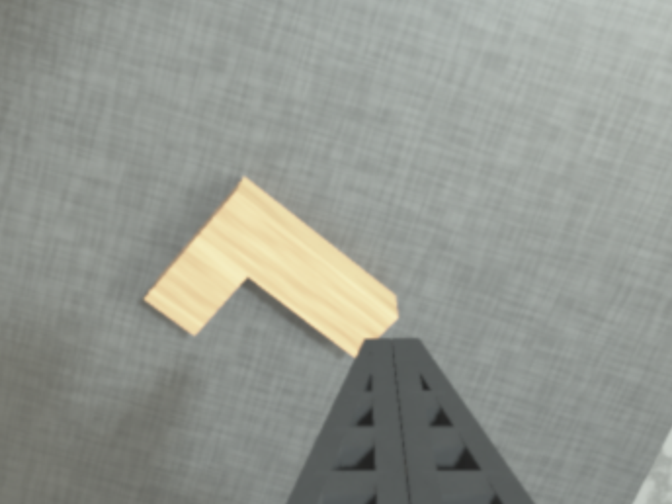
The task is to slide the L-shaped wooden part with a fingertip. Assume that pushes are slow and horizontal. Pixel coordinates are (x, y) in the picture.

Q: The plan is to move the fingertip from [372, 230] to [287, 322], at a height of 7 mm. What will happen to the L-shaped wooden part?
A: It slides, and turns clockwise by about 45° (seen from above).
